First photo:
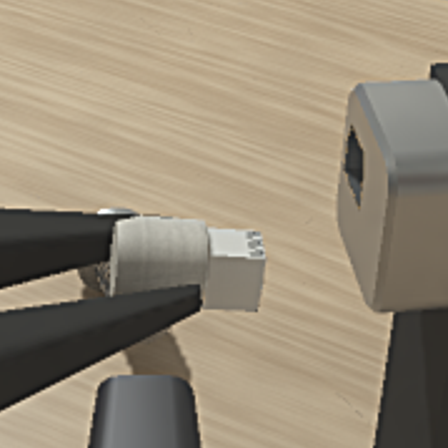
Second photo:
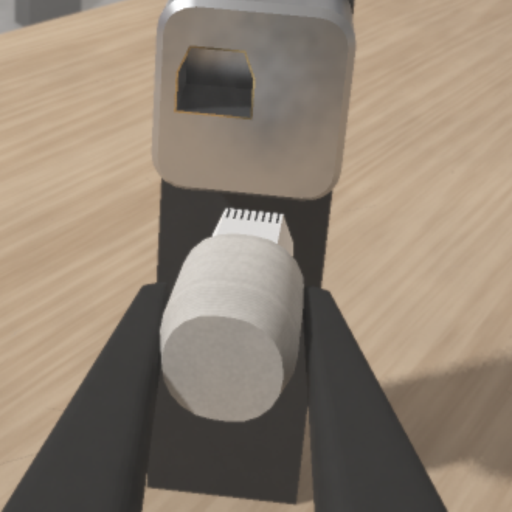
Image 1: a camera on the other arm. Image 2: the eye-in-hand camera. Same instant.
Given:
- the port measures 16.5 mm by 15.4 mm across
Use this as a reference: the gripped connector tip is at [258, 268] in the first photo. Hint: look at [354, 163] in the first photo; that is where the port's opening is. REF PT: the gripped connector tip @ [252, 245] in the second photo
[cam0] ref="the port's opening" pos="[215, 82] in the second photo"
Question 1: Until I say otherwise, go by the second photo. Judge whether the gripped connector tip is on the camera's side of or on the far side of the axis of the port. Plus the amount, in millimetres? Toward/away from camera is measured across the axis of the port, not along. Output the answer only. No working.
far side, 21 mm
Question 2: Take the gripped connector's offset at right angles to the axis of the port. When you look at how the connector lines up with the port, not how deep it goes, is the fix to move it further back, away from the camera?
No
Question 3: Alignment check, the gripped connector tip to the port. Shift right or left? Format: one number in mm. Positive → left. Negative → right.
+13
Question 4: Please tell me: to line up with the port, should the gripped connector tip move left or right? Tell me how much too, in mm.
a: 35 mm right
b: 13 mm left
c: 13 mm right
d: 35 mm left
b
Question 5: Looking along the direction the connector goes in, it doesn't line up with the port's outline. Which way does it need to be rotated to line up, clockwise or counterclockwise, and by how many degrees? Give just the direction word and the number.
clockwise 2
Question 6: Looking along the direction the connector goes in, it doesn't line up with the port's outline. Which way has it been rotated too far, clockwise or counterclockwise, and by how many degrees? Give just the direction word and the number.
counterclockwise 2
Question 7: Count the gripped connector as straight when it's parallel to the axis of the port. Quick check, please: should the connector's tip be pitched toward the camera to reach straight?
Yes
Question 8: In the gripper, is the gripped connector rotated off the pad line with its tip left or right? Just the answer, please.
right
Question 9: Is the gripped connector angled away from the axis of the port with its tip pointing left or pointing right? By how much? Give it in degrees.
right, 5 deg
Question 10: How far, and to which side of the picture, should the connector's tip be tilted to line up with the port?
5° to the left
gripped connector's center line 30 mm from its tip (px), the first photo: [139, 261]
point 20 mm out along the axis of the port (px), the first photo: [276, 168]
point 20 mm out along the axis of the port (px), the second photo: [203, 125]
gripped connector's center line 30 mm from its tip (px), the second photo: [228, 342]
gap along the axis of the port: 25 mm
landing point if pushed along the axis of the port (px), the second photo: [259, 176]
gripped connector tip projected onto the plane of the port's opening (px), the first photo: [356, 261]
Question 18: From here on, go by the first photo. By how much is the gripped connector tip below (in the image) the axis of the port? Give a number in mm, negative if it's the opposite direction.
+25
